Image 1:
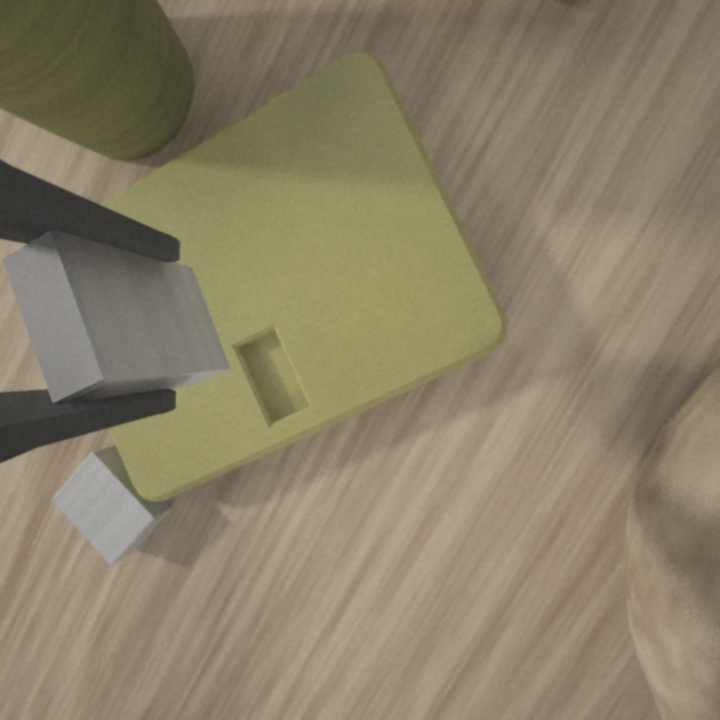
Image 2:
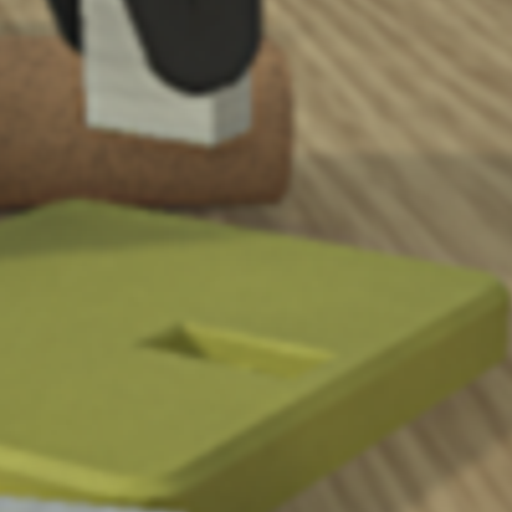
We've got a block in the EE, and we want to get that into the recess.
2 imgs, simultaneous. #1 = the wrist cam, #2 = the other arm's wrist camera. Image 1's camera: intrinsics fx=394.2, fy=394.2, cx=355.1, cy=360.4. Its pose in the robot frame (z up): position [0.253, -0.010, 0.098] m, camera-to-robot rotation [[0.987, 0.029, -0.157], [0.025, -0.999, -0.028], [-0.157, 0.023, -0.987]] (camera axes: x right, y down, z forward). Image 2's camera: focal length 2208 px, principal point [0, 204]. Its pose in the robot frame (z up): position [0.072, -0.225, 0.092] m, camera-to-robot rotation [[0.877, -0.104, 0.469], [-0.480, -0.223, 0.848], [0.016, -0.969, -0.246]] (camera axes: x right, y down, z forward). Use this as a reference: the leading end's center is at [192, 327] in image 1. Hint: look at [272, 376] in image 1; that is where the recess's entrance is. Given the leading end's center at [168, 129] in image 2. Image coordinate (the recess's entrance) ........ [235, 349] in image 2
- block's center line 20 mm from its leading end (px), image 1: [86, 320]
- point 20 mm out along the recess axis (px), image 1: [231, 383]
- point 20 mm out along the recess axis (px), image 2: [242, 187]
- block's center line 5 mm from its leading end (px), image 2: [167, 88]
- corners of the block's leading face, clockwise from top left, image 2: [92, 127], [127, 113], [246, 130], [212, 145]
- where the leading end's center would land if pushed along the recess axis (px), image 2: [161, 332]
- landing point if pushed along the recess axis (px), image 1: [254, 334]
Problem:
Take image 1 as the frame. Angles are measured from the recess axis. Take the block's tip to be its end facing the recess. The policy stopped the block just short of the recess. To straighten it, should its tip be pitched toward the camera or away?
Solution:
Its tip should be pitched away from the camera.
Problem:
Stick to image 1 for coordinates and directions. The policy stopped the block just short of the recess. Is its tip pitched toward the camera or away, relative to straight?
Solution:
Its tip is pitched toward the camera.
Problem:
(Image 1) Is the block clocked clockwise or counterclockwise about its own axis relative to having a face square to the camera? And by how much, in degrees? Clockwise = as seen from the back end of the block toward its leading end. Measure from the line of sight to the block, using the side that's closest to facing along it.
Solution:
counterclockwise, 26°
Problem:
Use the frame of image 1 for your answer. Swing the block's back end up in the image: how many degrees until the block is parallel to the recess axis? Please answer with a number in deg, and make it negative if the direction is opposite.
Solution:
1
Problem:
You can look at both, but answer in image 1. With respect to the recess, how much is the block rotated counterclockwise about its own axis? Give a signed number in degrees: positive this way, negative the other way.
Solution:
-3
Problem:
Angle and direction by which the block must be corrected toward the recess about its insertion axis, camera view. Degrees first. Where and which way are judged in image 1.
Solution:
3° counterclockwise
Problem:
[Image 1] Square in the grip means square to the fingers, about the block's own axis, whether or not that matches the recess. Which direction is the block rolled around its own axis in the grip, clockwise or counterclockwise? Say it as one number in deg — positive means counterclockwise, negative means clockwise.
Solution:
25
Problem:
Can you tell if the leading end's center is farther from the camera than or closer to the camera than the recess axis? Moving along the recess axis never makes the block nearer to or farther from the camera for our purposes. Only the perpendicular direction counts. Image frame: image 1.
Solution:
farther
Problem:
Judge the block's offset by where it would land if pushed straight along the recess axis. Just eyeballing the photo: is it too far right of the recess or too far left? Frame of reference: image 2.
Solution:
It's too far left.
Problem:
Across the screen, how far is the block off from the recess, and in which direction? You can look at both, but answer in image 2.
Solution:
9.1 mm to the left
